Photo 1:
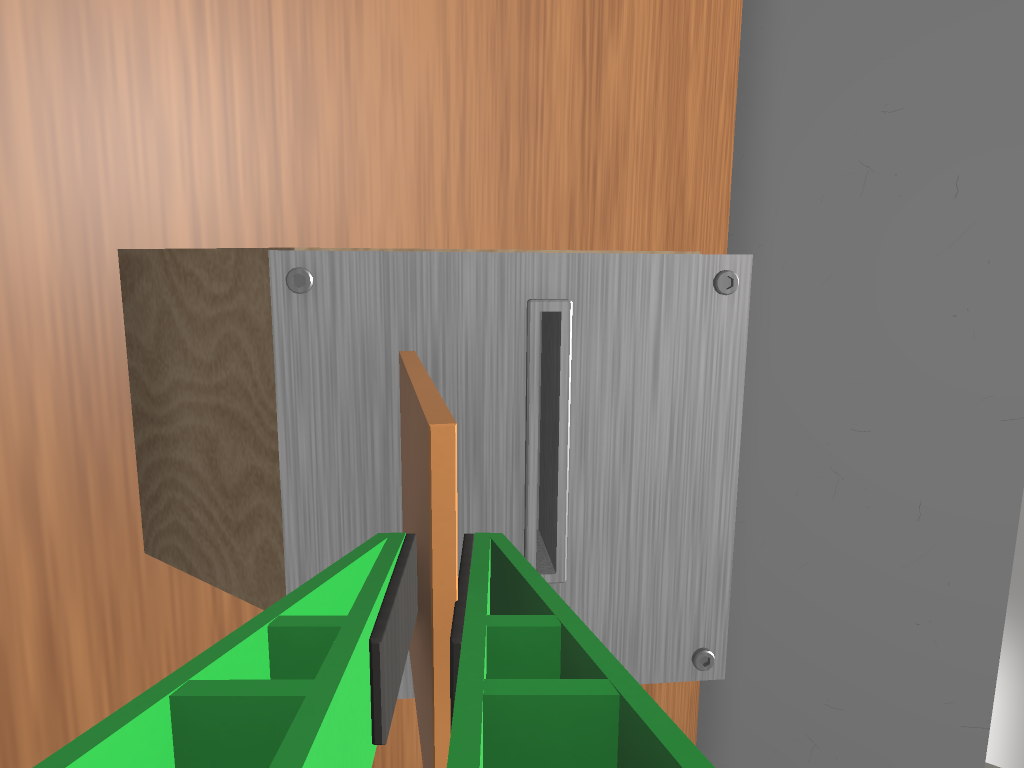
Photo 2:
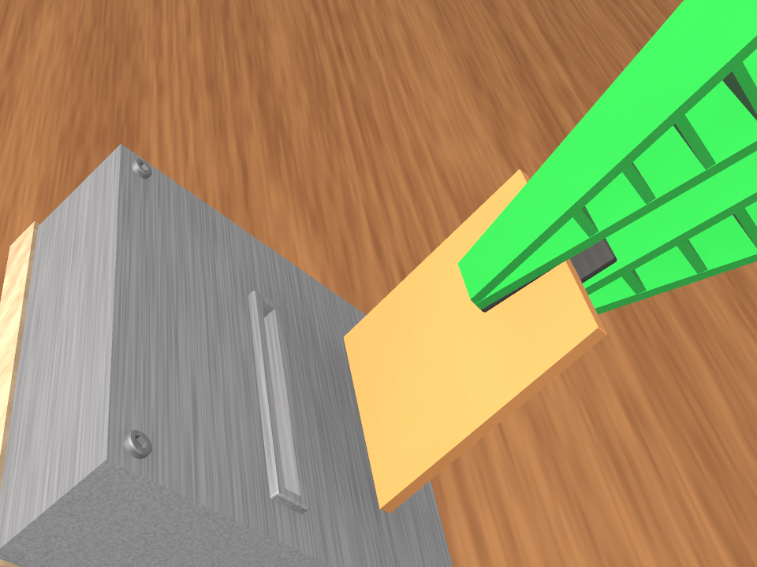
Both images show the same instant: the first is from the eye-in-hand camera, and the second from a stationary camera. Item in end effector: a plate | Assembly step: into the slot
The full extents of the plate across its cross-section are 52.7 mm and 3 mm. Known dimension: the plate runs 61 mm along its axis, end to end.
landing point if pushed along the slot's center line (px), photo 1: (409,483)
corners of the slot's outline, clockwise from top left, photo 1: (539,311), (561,311), (556,574), (535,574)
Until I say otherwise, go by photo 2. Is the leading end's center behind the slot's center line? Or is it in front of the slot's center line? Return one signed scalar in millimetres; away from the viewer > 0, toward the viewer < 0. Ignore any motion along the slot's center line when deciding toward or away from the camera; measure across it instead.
+23.1
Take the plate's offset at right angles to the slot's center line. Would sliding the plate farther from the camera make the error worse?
Yes
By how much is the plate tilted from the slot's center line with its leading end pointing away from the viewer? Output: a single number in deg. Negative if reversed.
+4
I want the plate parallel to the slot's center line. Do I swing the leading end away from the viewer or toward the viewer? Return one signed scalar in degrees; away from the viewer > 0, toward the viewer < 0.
-4
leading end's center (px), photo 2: (364,418)
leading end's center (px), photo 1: (409,484)
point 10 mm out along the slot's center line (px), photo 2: (313,362)
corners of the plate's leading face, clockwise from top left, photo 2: (343,337), (352,342), (389,513), (379,509)
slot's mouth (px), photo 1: (548,447)
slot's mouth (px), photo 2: (279,389)
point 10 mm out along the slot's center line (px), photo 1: (557,461)
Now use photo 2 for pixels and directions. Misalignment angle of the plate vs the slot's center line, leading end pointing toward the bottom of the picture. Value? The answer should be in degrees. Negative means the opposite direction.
+4
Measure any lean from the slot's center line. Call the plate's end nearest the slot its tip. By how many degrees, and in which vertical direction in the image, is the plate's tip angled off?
4° down
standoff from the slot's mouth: 0.3 mm
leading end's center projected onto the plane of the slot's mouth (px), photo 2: (363,419)
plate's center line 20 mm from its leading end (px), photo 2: (423,365)
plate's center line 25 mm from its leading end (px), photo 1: (419,532)
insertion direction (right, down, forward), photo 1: [-0.11, -0.17, 0.98]
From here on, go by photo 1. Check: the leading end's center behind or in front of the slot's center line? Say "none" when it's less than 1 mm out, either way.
none
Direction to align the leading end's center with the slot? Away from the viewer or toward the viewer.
toward
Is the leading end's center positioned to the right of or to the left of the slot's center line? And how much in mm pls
left, 28.3 mm
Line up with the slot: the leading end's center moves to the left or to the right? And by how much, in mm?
right, 28.3 mm
